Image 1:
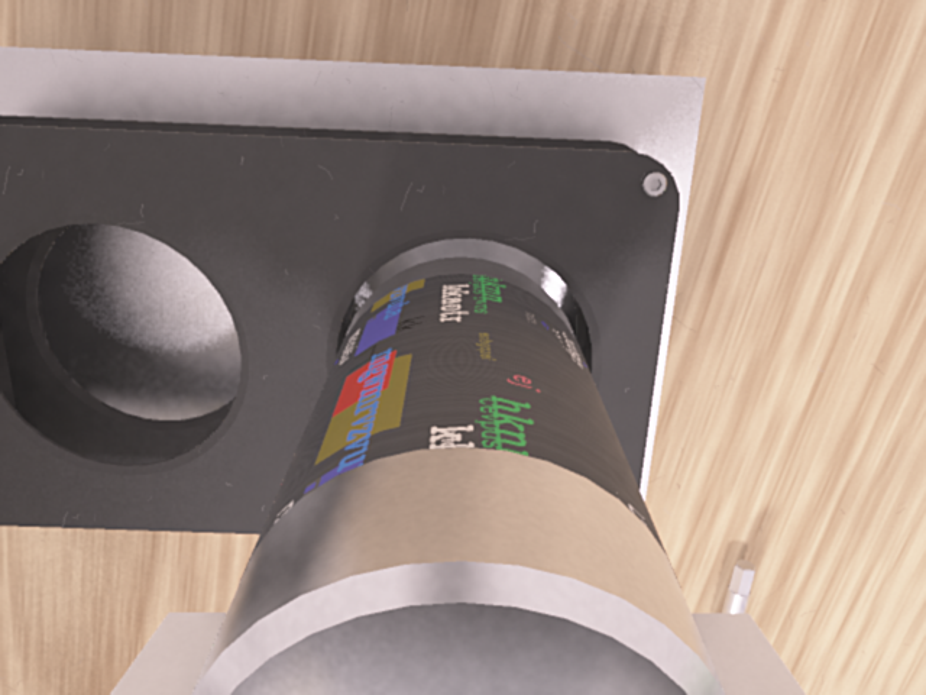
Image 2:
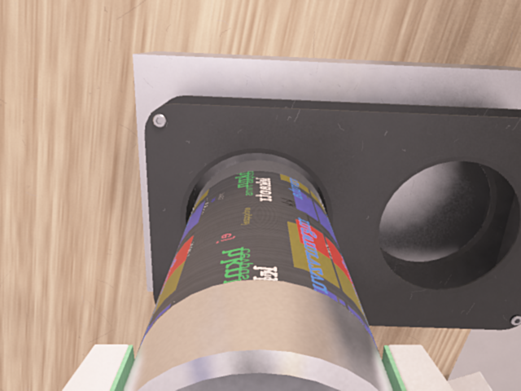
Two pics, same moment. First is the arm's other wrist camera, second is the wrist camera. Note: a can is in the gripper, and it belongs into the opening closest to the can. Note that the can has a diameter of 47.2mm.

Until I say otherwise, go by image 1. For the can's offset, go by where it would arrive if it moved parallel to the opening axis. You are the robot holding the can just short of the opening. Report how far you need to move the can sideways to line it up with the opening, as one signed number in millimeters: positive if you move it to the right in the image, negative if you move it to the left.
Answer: +0.8 mm
